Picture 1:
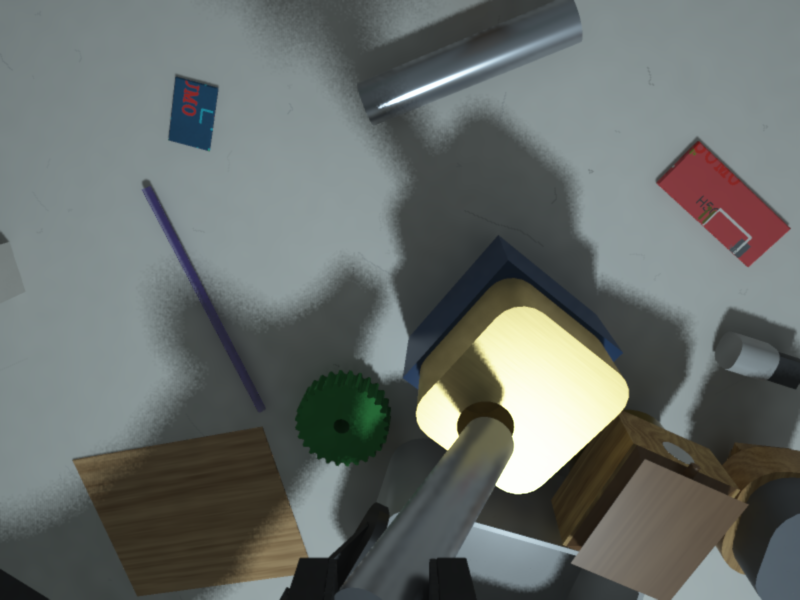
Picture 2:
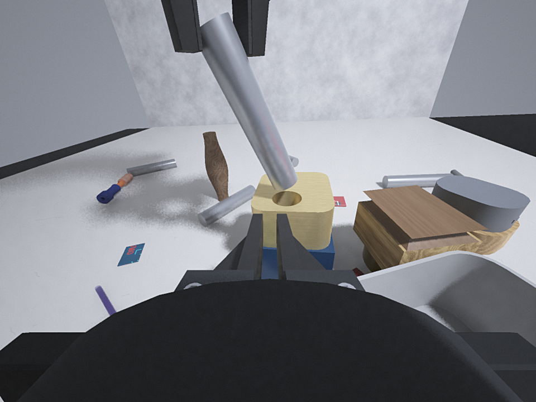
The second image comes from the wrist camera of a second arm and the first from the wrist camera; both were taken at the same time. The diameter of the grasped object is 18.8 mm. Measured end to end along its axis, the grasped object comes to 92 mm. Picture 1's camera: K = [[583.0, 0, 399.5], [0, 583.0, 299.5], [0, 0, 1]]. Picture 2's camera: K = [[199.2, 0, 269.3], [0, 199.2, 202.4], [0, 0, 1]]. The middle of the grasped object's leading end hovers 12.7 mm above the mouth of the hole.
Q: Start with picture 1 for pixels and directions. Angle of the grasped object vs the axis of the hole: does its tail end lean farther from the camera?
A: No

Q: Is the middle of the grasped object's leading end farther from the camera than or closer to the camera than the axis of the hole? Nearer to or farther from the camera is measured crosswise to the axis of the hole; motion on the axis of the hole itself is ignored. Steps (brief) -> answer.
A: Picture 1: tip at x=488, y=441, hole at x=485, y=427
Picture 2: tip at x=285, y=181, hole at x=286, y=198
Let g be the gap along the axis, d the offset away from picture 1's camera, and s the offset to the right in picture 1
s ≈ 0.5 mm
In picture 1 it looks 5.1 mm out along the axis: 0.52 g + 0.85 d = 5.1
In picture 2 it looks 11.7 mm out along the axis: 0.86 g - 0.38 d + 0.35 s = 11.7
Solving: g = 12.6 mm, d = -1.7 mm
Final answer: Closer

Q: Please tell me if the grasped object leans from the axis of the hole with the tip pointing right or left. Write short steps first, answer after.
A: Tip at x=488, y=441
50 mm back along its center line: x=436, y=519
If it were straight, that would be at x=501, y=542
The difference has a component of 61.8 px left
At about 3.59 px/mm, that's 61.8 / 3.59 = 17.2 mm
Its tail end leans asin(17.2 / 50) = 20° that way, so its tip points right
Final answer: Right
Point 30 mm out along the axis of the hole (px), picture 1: x=491, y=475
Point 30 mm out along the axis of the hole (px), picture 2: x=285, y=159
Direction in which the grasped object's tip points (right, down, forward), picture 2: [0.41, 0.70, 0.58]
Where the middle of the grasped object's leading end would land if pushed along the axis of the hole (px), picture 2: x=285, y=197
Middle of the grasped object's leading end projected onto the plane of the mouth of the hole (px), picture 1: x=486, y=422

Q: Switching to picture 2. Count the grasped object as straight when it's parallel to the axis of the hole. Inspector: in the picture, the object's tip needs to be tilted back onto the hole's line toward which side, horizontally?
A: Left
